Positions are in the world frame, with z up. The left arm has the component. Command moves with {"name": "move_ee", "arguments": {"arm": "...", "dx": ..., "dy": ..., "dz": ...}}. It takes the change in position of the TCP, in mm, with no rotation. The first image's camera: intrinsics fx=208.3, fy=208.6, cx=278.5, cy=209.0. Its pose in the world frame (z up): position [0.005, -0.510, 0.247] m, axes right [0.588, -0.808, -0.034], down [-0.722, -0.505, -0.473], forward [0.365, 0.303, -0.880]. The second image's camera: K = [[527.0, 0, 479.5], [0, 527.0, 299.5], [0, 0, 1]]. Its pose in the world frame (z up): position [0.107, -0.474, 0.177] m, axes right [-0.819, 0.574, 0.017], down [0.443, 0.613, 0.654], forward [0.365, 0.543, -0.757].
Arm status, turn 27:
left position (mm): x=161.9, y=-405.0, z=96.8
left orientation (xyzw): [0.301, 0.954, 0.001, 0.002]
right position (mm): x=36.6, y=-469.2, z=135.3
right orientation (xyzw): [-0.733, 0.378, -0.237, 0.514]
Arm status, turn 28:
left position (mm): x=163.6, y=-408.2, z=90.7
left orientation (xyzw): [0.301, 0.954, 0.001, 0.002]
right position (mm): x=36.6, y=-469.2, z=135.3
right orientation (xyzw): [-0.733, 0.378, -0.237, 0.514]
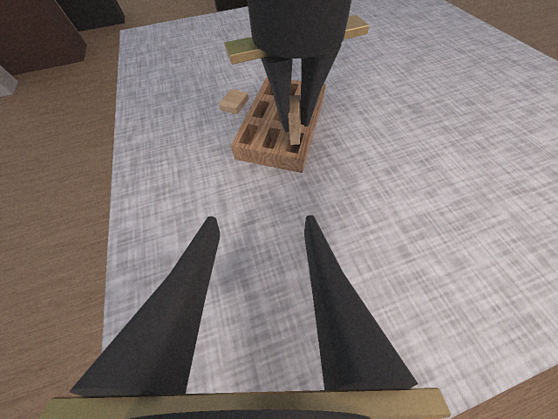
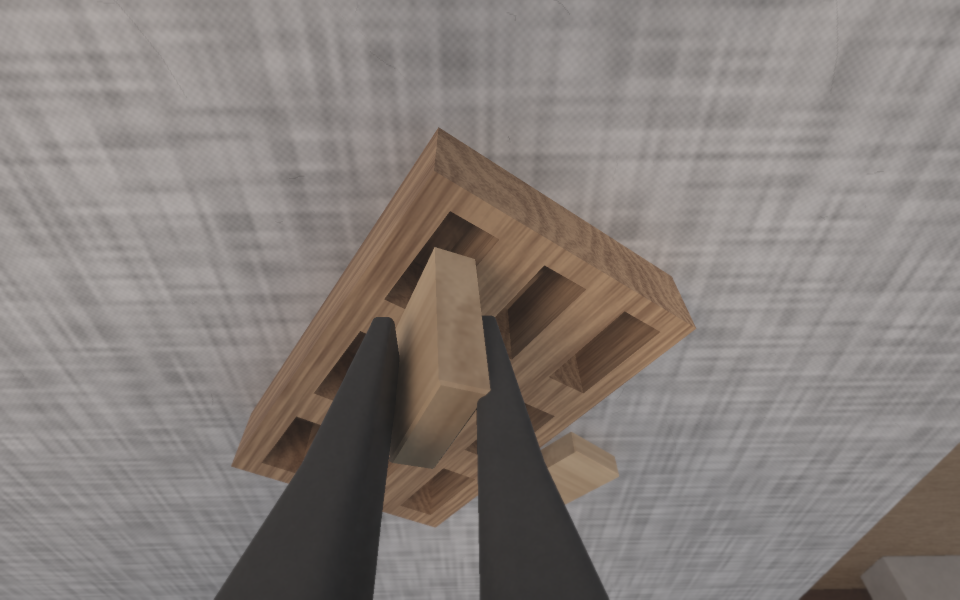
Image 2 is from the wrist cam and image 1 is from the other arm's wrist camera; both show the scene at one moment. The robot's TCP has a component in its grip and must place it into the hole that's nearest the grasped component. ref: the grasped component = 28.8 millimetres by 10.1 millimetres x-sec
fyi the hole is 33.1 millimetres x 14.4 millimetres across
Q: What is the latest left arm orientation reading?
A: [0.301, 0.954, 0.001, 0.002]
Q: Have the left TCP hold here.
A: {"name": "move_ee", "arguments": {"arm": "left", "dx": 0.0, "dy": 0.0, "dz": 0.0}}
